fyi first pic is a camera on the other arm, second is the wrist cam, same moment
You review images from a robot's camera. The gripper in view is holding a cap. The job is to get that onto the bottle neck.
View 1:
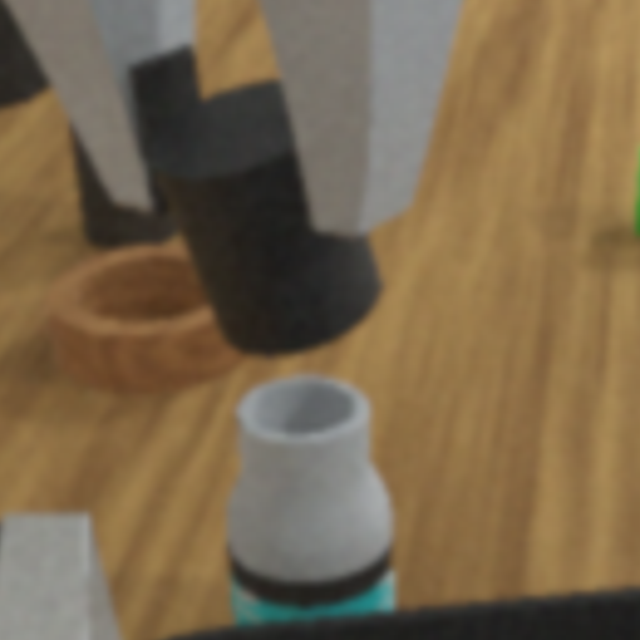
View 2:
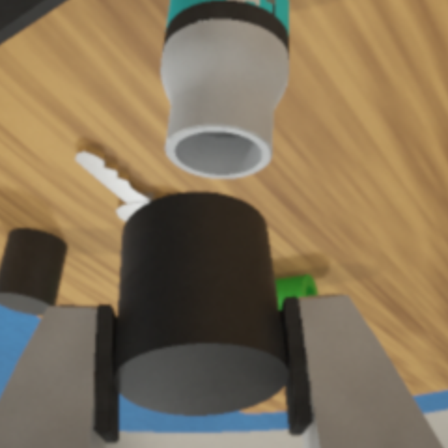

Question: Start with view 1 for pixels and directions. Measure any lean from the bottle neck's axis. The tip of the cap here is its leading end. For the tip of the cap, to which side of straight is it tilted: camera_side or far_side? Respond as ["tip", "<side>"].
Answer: ["tip", "far_side"]

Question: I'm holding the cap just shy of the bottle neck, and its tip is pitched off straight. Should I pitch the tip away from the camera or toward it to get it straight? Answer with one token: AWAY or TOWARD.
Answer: TOWARD

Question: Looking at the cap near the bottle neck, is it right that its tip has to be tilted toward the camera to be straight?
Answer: Yes

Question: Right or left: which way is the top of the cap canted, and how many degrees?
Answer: Left, 14.2 degrees

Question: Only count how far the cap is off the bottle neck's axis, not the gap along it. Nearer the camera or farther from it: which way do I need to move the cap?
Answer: Farther from it.

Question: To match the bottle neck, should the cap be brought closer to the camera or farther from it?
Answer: Farther

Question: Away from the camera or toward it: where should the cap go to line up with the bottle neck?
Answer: Away from it
